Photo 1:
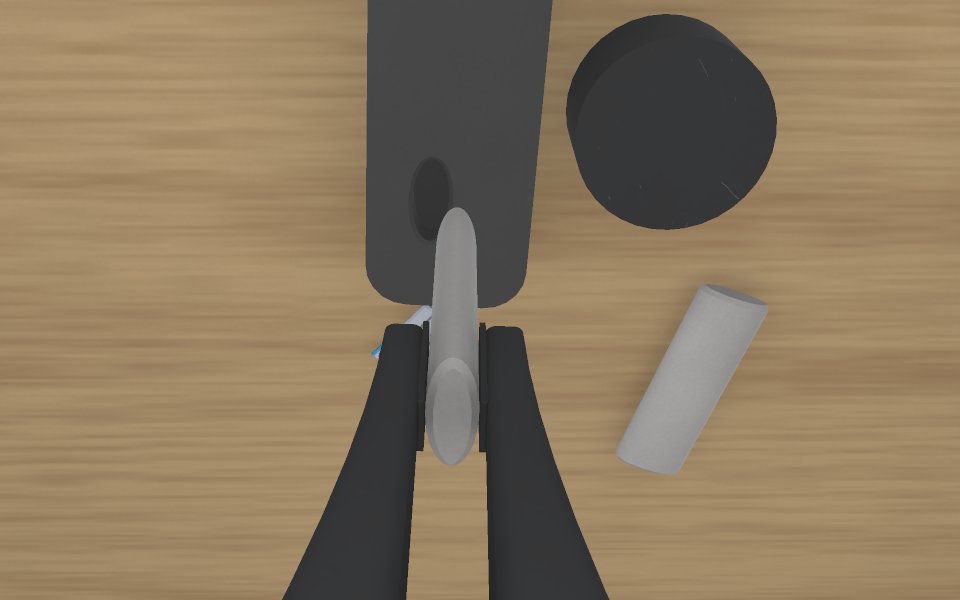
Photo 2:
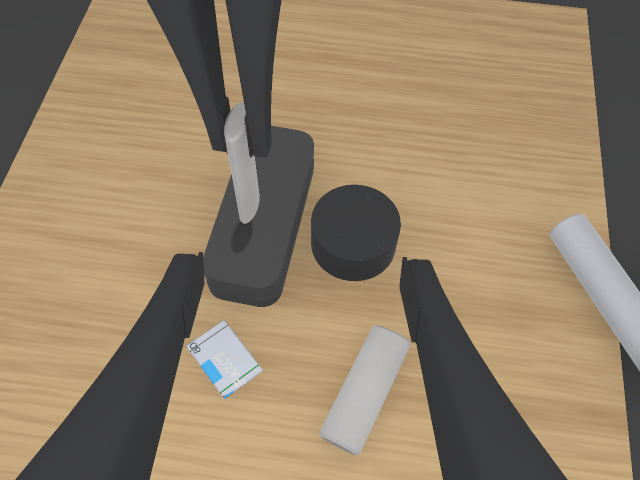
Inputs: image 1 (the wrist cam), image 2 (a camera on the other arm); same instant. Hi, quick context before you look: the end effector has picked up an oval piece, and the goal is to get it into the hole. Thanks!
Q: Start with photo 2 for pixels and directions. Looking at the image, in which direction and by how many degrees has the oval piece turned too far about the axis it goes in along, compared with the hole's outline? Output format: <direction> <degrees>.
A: counterclockwise 2
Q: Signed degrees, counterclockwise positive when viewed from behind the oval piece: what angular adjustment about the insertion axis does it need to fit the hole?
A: -2
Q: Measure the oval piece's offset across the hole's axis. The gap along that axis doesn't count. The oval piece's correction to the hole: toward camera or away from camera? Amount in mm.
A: Away from camera, 1.9 mm.
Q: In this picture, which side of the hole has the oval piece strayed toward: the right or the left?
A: It has strayed toward the right.
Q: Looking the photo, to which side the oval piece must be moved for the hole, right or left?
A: Left
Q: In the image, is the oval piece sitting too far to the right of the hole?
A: Yes
